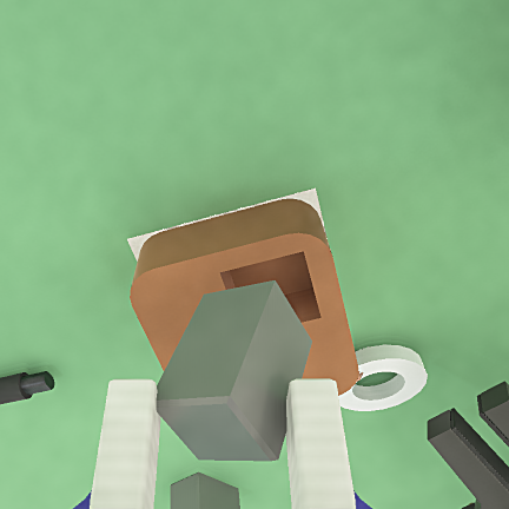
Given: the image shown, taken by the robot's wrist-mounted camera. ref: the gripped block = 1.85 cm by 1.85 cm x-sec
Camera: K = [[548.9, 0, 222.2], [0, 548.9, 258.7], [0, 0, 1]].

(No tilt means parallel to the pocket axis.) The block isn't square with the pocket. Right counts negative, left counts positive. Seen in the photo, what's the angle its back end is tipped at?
20°
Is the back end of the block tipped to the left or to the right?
left
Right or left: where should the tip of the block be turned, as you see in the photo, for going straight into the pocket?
left
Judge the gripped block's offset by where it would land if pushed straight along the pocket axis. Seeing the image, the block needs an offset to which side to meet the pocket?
The right
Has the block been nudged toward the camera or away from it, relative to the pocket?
Toward it
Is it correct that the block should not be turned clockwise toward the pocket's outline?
No
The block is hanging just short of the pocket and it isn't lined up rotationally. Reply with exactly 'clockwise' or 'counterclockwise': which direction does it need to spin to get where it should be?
clockwise
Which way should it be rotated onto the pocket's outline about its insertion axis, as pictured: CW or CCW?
CW
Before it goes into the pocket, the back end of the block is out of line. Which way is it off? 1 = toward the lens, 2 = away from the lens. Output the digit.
2
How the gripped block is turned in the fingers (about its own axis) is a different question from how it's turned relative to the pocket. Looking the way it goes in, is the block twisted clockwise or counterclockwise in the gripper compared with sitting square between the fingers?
It's twisted counterclockwise in the gripper.
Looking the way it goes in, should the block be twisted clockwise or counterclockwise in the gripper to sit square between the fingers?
It should be twisted clockwise in the gripper.
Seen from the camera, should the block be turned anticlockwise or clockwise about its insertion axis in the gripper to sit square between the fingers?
Clockwise
